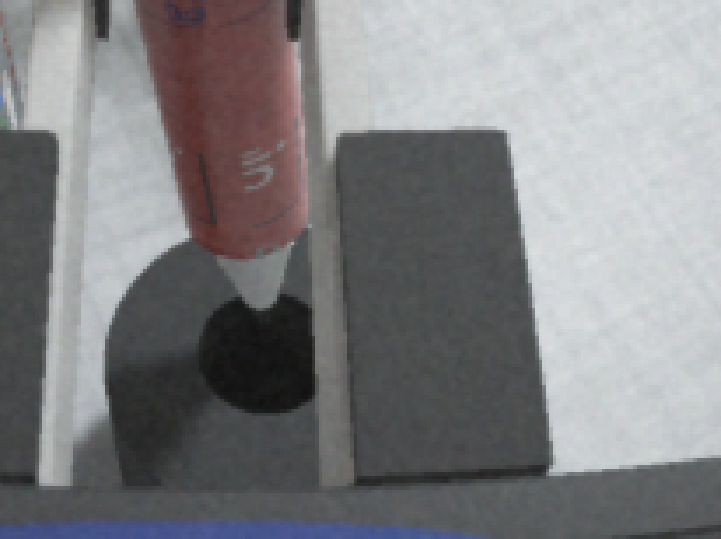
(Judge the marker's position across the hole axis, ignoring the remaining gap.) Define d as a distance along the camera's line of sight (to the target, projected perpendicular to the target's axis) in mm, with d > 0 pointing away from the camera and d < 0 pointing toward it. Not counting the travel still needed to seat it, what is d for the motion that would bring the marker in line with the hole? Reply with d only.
-5
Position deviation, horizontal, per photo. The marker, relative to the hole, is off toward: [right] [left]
Left
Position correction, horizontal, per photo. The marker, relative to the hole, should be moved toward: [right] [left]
Right
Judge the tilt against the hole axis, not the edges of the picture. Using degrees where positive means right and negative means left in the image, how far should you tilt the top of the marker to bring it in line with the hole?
8°
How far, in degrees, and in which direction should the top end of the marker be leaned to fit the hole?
8° to the right
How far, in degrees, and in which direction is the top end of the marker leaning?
8° to the left
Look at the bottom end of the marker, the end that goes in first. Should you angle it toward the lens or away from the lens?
away
